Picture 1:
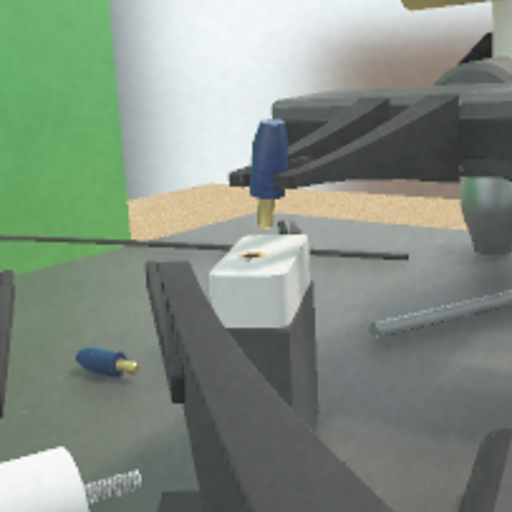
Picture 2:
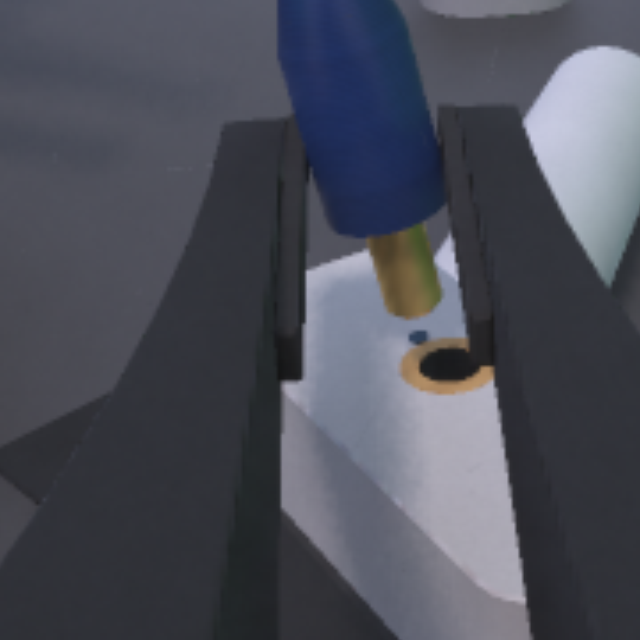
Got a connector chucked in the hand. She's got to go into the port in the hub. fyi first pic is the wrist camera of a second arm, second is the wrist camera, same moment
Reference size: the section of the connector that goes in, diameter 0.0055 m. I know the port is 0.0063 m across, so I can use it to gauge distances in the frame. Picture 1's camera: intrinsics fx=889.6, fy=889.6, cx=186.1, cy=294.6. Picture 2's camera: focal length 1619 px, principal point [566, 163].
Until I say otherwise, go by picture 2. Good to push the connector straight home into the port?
No. Tilt the connector's top 10 deg to the right, pivoting on its tip. Shift the connector 2.9 mm to the right and 4.0 mm away from the viewer. Then push it straight in.
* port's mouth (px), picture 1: [251, 255]
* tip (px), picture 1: [264, 226]
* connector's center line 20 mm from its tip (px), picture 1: [268, 167]
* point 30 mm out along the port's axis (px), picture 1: [246, 164]
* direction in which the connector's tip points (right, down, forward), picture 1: [-0.03, 0.92, 0.40]
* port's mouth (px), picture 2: [450, 365]
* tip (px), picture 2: [416, 307]
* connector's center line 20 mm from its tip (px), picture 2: [363, 116]
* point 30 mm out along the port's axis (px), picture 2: [434, 86]
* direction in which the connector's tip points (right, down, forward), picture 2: [0.19, 0.88, 0.43]
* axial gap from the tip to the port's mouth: 9.3 mm
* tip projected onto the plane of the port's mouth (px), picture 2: [422, 390]
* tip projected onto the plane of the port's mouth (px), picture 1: [266, 254]
